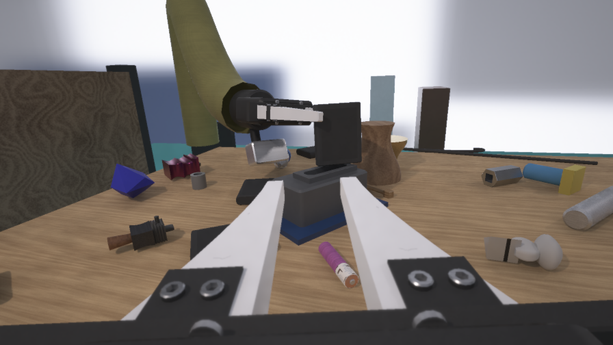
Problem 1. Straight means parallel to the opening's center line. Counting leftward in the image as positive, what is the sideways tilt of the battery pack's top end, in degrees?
1.6°
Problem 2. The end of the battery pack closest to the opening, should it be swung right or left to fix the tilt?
It should be swung left.
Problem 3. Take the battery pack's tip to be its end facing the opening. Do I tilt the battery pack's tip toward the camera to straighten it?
No.
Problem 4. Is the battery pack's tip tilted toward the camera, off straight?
Yes.
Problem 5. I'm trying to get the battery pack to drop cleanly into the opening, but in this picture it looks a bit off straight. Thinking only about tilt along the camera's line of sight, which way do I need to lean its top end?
Toward the camera
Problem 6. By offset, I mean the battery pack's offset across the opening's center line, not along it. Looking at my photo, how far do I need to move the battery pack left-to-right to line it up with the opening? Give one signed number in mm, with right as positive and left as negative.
-13 mm
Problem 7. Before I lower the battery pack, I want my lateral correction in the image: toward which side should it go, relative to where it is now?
The left.
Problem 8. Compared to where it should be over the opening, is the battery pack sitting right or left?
right
